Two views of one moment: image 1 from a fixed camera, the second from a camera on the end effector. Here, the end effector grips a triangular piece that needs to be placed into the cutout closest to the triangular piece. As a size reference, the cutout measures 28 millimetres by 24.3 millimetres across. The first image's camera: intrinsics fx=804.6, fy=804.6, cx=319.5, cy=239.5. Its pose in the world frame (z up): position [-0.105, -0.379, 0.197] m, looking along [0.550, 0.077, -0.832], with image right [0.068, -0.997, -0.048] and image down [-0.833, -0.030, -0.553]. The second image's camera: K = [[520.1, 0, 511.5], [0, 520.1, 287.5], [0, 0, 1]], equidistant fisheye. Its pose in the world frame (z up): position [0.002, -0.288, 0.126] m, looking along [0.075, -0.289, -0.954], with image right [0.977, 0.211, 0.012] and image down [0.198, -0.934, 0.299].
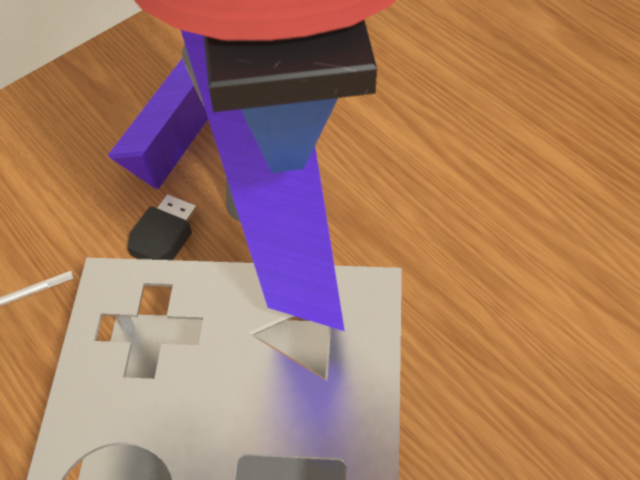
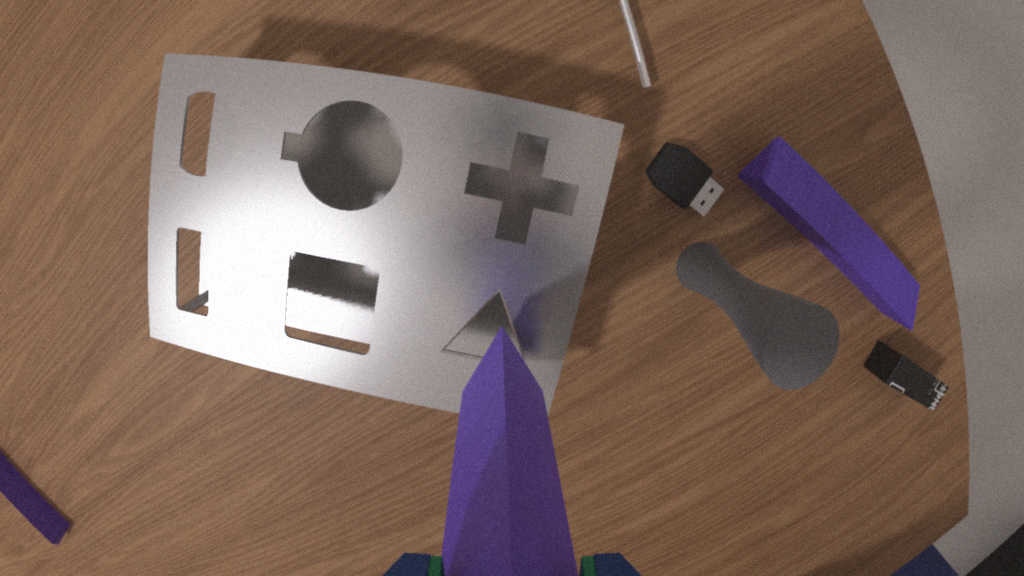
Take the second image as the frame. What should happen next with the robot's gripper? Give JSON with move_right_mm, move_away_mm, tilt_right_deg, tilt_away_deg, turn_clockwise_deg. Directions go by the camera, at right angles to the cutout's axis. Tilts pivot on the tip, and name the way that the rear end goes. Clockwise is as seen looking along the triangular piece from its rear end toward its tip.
{"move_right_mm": -4.6, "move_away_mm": -5.1, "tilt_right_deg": -1, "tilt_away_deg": 3, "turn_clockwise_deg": 12}
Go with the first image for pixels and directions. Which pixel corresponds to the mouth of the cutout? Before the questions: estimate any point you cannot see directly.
(302, 335)
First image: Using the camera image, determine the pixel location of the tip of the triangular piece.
(315, 301)
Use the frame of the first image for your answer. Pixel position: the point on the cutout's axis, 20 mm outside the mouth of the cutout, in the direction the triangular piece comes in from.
(298, 304)
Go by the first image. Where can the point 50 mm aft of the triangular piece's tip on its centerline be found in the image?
(294, 205)
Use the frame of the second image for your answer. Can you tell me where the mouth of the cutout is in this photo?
(489, 337)
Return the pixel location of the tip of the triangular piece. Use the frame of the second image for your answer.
(502, 368)
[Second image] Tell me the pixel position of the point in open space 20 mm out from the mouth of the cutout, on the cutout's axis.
(487, 363)
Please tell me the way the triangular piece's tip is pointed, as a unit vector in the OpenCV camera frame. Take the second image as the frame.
[-0.03, -0.25, 0.97]
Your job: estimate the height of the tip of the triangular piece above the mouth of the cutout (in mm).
13 mm
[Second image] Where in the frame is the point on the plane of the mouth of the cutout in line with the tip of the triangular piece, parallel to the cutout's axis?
(502, 352)
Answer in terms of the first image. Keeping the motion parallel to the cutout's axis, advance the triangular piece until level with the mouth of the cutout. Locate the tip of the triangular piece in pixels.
(317, 320)
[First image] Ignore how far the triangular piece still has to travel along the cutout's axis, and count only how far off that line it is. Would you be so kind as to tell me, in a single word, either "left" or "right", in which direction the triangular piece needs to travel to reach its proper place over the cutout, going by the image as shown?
left
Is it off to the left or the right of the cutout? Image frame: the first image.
right
